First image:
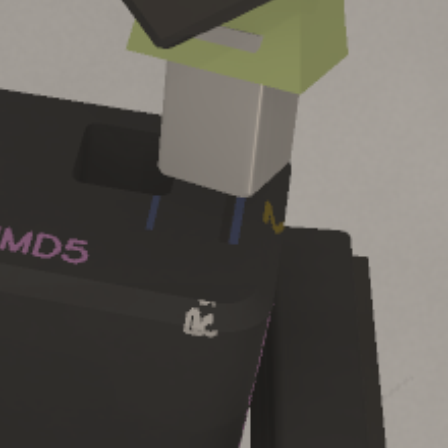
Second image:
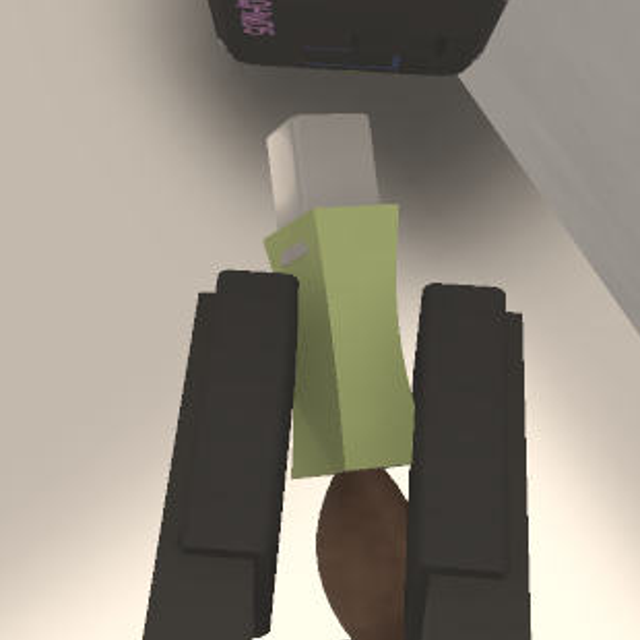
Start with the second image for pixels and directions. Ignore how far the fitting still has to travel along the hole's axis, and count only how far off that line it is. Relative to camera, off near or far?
Far
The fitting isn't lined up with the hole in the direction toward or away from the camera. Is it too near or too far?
Too far
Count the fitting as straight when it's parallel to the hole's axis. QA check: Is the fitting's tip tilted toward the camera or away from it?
The tip is tilted 4° away from the camera.
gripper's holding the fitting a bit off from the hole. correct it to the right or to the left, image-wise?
to the right
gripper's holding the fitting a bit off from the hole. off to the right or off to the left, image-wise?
to the left
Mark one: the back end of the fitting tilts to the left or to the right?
right
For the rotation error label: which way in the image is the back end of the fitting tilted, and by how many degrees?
Right, 11°
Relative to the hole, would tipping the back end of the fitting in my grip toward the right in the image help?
No
